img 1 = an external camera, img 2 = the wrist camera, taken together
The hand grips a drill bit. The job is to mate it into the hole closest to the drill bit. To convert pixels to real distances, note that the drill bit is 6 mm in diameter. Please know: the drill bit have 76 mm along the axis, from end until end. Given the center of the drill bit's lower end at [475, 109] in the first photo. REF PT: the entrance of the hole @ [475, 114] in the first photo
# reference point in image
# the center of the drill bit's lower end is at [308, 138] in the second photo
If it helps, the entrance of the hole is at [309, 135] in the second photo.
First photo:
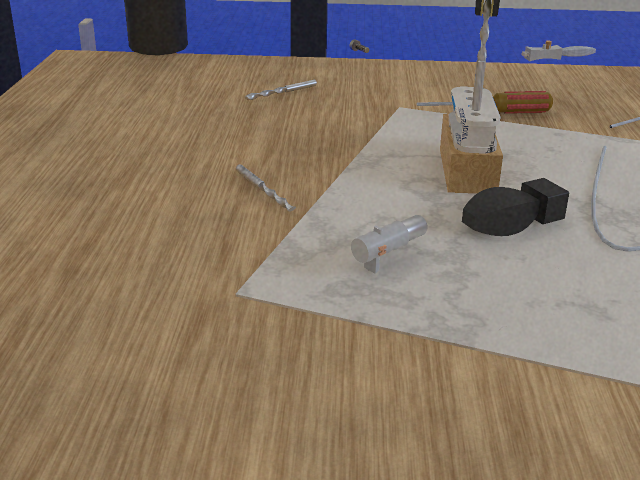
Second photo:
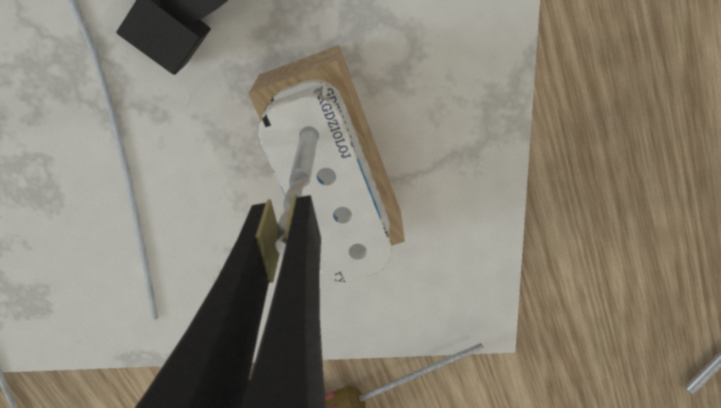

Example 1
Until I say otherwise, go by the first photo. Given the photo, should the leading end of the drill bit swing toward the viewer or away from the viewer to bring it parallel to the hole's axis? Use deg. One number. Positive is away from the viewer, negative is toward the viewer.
0
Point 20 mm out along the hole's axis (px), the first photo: [478, 85]
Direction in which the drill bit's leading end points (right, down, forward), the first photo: [-0.02, 0.88, 0.48]
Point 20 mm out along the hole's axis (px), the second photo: [304, 157]
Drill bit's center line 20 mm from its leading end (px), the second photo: [303, 160]
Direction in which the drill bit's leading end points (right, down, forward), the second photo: [0.00, -0.42, 0.91]
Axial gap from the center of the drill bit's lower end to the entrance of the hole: 0.0030 m
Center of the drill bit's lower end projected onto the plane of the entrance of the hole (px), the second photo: [309, 135]
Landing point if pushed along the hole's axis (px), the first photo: [475, 114]
